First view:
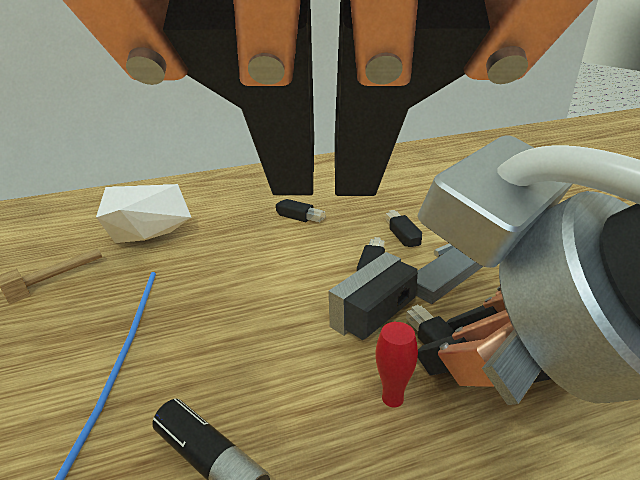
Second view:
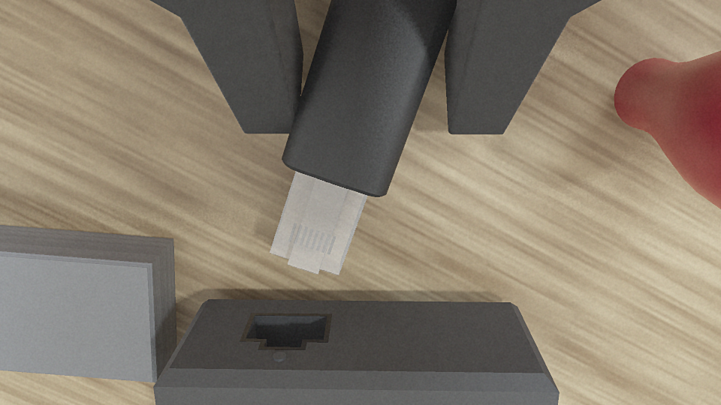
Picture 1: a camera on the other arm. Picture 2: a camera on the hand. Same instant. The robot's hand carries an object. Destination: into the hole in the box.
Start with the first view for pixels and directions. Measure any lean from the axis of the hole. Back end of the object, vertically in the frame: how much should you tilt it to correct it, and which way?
15°, up
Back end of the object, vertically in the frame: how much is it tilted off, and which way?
15°, down
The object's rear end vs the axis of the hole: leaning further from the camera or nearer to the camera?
Nearer
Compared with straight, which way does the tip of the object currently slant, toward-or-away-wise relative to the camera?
Away from the camera
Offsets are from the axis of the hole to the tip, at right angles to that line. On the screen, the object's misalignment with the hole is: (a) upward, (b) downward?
(b) downward
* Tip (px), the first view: [413, 312]
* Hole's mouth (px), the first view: [403, 297]
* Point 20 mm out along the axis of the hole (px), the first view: [429, 310]
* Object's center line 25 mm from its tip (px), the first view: [438, 337]
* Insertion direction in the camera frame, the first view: [-0.71, -0.34, 0.62]
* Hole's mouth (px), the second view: [287, 327]
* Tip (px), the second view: [306, 257]
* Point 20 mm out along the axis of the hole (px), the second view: [282, 211]
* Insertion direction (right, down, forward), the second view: [0.00, 0.95, 0.32]
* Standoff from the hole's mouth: 0.010 m
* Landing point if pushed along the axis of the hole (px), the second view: [307, 312]
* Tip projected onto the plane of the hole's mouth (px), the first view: [400, 305]
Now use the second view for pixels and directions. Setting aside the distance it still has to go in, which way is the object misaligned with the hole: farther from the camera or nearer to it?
Farther
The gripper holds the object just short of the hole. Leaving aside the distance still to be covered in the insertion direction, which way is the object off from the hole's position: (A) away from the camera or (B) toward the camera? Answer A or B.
A
